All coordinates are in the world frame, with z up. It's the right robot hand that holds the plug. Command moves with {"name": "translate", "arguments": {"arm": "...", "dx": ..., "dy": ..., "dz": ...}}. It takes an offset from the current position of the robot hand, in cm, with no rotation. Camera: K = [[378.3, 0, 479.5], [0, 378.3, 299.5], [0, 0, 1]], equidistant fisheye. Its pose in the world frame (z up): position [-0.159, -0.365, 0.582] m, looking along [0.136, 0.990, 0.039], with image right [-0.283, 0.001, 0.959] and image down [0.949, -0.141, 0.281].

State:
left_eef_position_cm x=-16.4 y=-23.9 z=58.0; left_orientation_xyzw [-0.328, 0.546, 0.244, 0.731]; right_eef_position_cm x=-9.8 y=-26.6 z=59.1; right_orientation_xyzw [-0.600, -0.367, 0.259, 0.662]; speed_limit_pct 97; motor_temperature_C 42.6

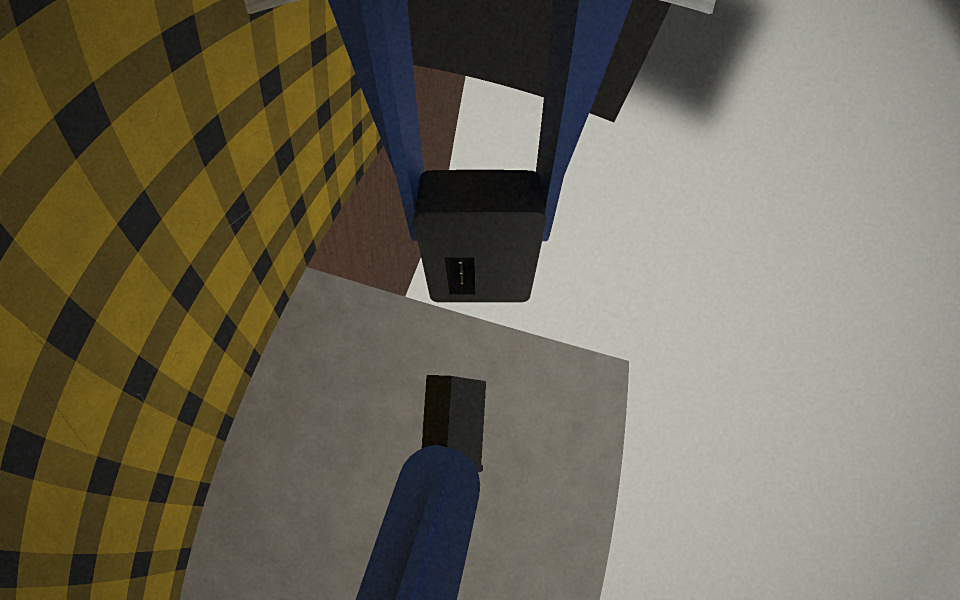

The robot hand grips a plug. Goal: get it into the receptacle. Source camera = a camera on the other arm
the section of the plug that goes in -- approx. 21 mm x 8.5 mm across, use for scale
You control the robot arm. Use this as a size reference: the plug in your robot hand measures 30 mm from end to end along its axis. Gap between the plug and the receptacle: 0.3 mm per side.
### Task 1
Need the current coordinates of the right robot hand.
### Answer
x=-9.8 y=-26.6 z=59.1

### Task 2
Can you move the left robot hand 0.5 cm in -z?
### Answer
{"name": "translate", "arguments": {"arm": "left", "dx": 0.0, "dy": 0.0, "dz": -0.5}}

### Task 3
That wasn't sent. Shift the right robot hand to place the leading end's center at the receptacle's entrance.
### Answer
{"name": "translate", "arguments": {"arm": "right", "dx": -2.8, "dy": 1.5, "dz": -0.8}}
